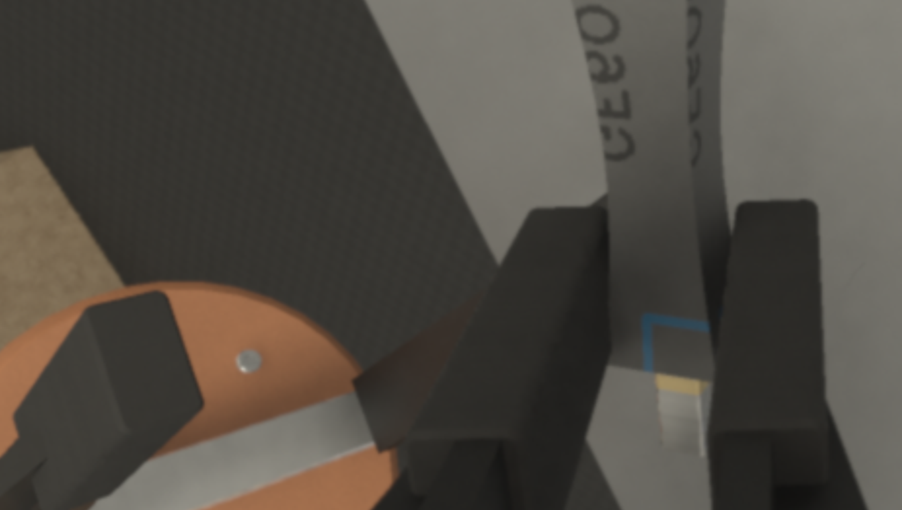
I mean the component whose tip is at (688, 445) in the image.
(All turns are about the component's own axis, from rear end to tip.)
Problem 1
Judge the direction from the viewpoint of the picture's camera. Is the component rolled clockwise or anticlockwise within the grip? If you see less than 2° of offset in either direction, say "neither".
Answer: clockwise
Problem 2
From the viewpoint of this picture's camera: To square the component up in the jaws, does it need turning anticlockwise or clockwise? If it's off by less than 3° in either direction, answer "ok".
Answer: anticlockwise
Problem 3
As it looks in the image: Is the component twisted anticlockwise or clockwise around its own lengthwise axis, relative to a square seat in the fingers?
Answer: clockwise
